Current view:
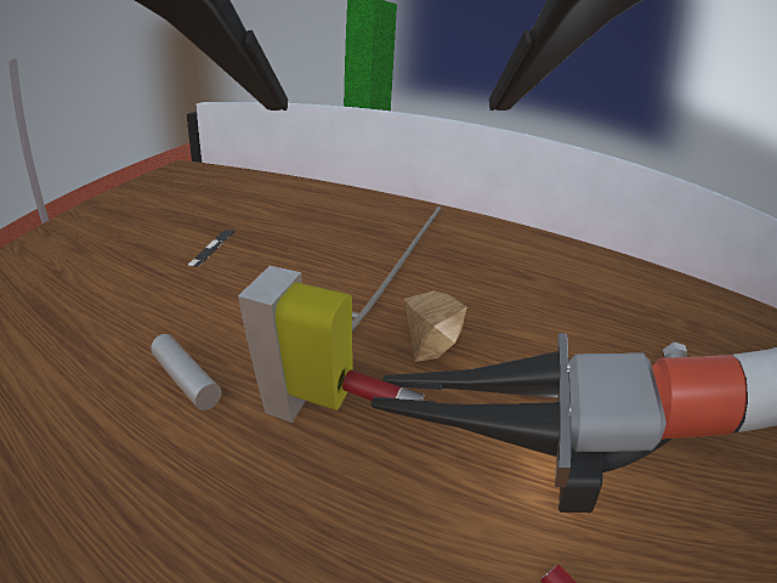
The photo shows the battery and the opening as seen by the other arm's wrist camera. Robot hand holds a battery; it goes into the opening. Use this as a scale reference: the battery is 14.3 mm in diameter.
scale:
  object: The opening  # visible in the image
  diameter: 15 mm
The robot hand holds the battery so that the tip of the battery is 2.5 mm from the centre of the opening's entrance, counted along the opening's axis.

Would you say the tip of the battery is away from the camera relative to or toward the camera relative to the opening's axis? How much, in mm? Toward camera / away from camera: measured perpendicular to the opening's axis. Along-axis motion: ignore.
Can't tell exactly from this view: somewhere between 5.0 mm toward and 8.0 mm away. A closer look or another angle would help.

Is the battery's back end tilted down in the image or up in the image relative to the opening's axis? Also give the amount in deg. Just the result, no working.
down, 4°
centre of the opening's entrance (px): (342, 380)
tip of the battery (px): (347, 380)
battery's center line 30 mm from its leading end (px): (390, 395)
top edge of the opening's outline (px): (345, 369)
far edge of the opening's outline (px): (345, 381)
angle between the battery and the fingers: 17°
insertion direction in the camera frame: [-0.95, -0.21, 0.21]
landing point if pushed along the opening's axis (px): (343, 378)
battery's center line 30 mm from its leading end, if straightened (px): (391, 392)
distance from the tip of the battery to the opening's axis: 1.2 mm
